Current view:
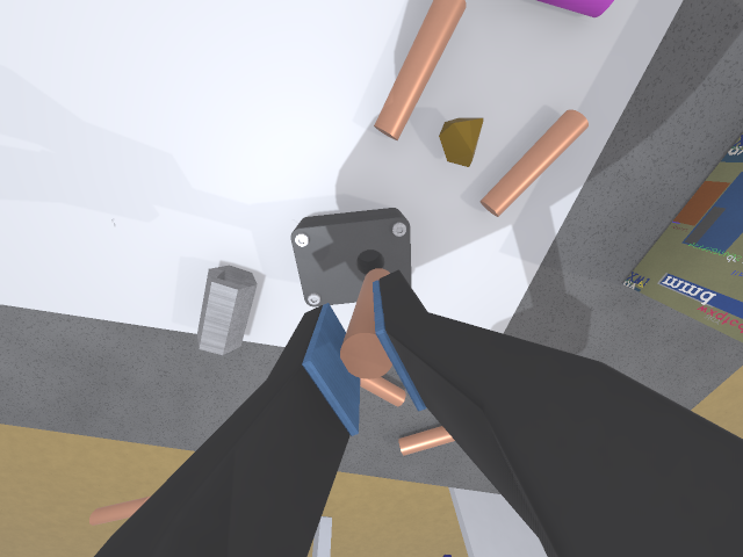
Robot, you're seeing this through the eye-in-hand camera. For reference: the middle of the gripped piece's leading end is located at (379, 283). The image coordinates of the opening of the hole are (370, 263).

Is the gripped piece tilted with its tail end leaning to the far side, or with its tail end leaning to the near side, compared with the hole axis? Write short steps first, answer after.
Tip at (379, 283)
50 mm back along its center line: (368, 347)
If it were straight, that would be at (396, 365)
The difference has a component of 20.1 px to the near side
At about 3.03 px/mm, that's 20.1 / 3.03 = 6.6 mm
Its tail end leans asin(6.6 / 50) = 8° that way, so its tip points to the far side
Answer: near side

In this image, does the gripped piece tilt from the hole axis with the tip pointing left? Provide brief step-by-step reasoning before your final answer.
Tip at (379, 283)
50 mm back along its center line: (368, 347)
If it were straight, that would be at (396, 365)
The difference has a component of 24.1 px left
At about 3.87 px/mm, that's 24.1 / 3.87 = 6.2 mm
Its tail end leans asin(6.2 / 50) = 7° that way, so its tip points right
Answer: no
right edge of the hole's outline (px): (383, 260)
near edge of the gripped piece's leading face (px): (376, 268)
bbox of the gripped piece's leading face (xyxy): [363, 268, 394, 297]
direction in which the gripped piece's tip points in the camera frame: [0.10, -0.34, 0.94]
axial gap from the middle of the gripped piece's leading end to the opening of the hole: 25.3 mm
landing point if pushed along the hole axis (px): (374, 261)
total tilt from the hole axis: 10°
